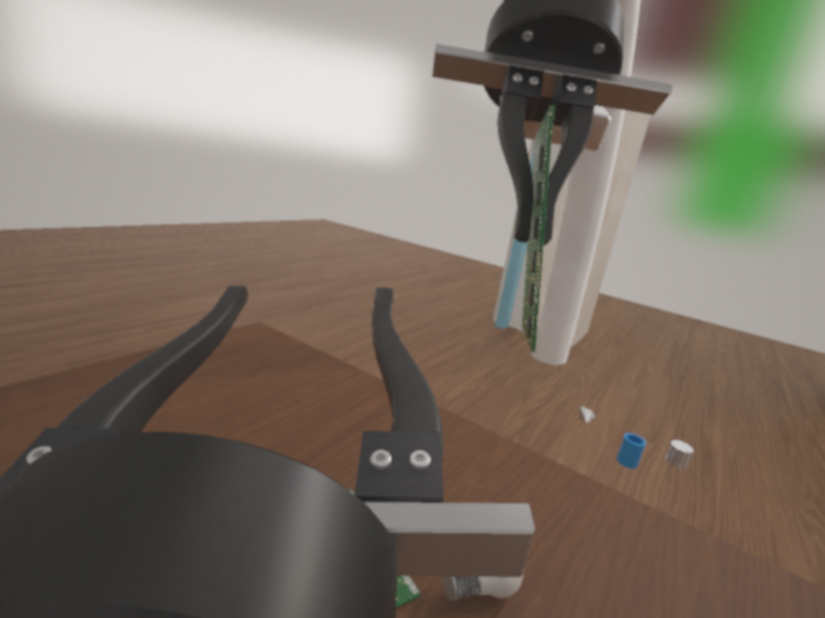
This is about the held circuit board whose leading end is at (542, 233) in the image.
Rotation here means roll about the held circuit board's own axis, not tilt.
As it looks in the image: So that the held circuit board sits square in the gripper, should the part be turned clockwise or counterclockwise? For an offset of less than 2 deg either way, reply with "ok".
clockwise

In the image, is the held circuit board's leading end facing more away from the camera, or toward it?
toward

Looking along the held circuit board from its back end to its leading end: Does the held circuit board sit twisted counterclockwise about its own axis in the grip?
no

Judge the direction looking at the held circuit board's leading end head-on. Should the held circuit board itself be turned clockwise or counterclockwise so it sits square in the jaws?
clockwise
